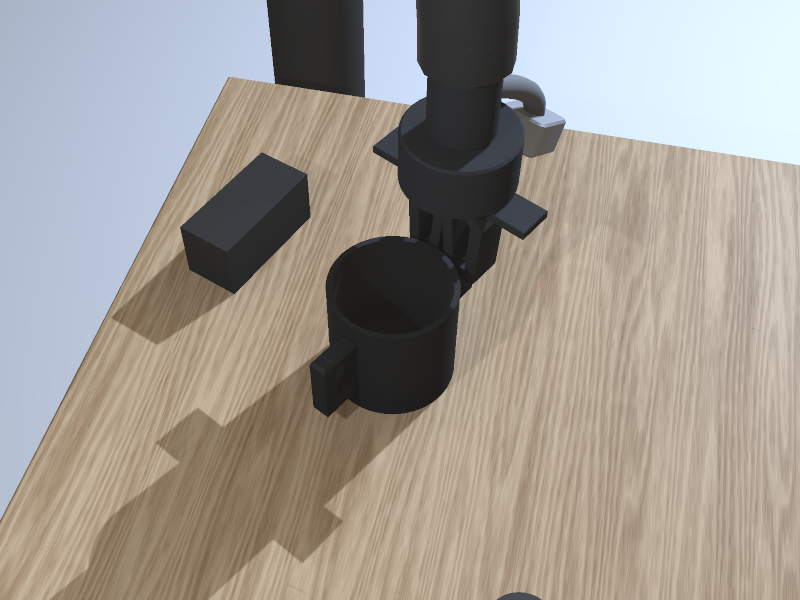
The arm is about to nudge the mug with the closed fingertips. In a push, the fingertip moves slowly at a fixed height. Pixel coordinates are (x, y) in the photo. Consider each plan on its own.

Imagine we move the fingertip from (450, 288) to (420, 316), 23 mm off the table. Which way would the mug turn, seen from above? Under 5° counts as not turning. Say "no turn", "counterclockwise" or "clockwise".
no turn

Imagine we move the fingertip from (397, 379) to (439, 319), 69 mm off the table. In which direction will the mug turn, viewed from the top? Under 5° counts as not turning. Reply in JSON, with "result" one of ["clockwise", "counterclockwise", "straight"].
{"result": "counterclockwise"}

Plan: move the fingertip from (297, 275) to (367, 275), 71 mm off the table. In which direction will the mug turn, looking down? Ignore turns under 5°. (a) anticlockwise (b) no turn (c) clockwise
c
